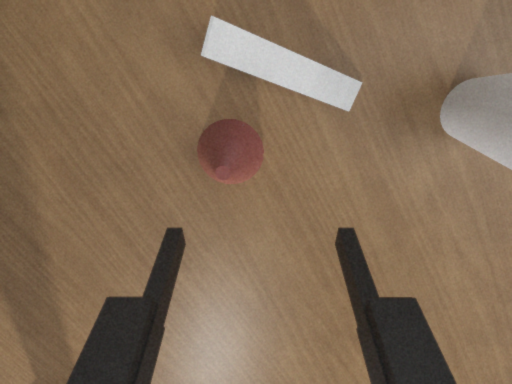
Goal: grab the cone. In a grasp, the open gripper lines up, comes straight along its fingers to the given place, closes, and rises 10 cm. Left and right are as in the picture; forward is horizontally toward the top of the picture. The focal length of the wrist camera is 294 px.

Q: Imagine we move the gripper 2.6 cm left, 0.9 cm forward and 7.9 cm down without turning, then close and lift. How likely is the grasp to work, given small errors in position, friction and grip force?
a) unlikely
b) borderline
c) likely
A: c

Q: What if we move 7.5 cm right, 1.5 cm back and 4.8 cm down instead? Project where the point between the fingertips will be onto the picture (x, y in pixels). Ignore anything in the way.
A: (369, 220)

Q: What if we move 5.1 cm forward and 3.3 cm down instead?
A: (260, 125)

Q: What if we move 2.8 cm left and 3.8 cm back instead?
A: (209, 293)

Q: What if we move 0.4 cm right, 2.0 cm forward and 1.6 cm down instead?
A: (267, 189)

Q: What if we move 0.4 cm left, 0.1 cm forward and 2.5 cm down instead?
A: (252, 212)

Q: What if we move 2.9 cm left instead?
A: (203, 235)

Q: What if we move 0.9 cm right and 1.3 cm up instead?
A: (279, 249)
